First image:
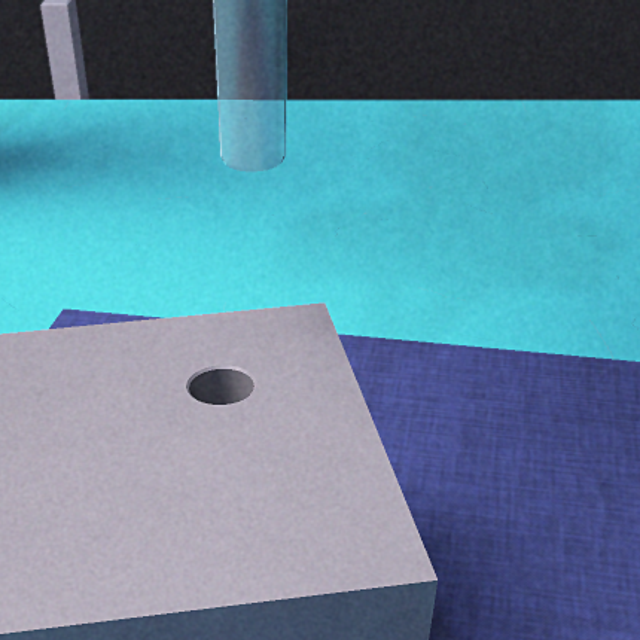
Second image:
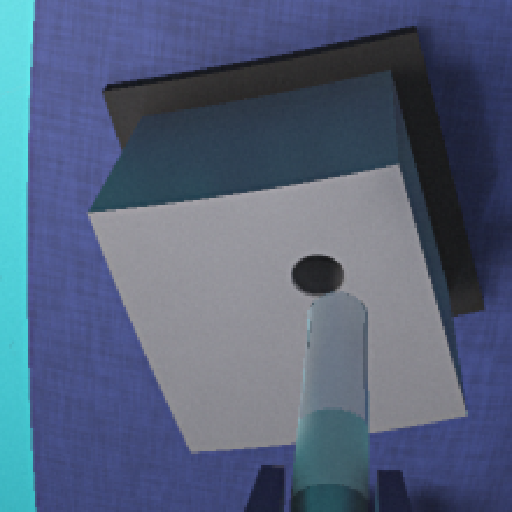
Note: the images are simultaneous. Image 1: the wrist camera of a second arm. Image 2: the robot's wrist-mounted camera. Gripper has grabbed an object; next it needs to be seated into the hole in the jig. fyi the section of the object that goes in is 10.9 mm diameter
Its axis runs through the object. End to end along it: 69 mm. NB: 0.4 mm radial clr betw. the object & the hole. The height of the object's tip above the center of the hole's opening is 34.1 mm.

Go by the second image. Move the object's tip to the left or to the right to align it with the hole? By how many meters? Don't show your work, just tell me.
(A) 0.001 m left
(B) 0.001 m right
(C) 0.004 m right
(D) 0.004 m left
D
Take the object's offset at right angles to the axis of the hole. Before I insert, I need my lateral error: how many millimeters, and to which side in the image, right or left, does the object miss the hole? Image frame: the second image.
4 mm, right
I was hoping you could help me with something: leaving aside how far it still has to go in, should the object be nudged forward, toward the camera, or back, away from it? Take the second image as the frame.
back
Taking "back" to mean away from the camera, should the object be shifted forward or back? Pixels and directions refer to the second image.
back
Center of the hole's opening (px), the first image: [221, 384]
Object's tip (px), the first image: [253, 160]
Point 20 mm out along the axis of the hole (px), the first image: [215, 281]
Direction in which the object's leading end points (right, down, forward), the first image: [0.03, 0.73, 0.68]
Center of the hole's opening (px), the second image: [318, 276]
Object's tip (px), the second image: [338, 311]
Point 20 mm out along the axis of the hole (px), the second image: [314, 327]
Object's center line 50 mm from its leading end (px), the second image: [329, 502]
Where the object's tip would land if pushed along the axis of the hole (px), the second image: [341, 222]
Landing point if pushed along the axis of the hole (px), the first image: [258, 340]
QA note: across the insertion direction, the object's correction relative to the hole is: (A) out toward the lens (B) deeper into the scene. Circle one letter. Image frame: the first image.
A
